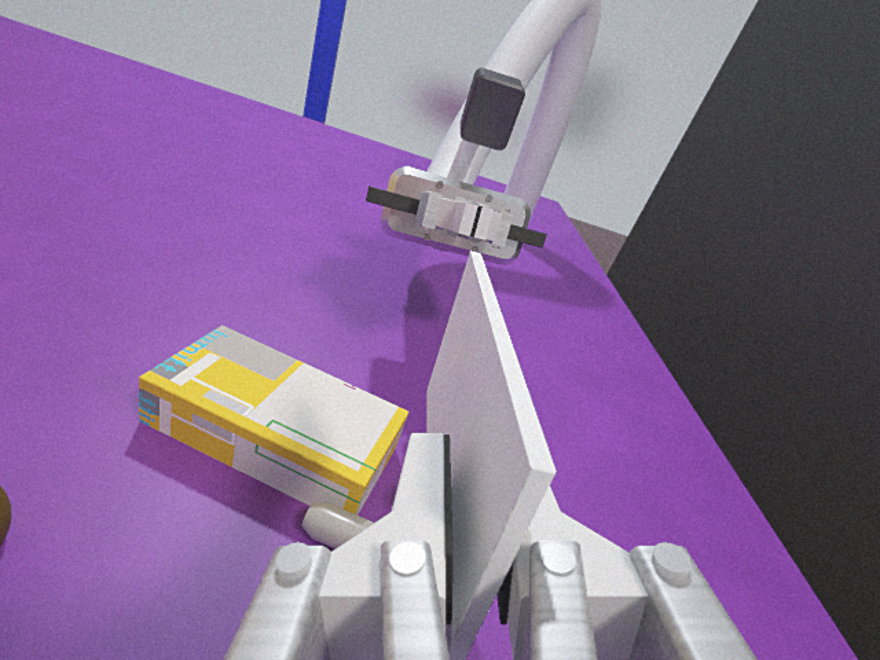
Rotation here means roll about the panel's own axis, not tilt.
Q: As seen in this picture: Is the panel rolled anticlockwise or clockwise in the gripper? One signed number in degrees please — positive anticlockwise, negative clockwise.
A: -16
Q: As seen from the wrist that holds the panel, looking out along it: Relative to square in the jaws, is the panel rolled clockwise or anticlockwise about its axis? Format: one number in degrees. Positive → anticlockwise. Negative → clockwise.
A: -16
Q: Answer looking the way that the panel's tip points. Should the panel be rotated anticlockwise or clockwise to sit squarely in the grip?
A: anticlockwise
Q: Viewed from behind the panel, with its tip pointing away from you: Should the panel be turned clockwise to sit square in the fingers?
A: no
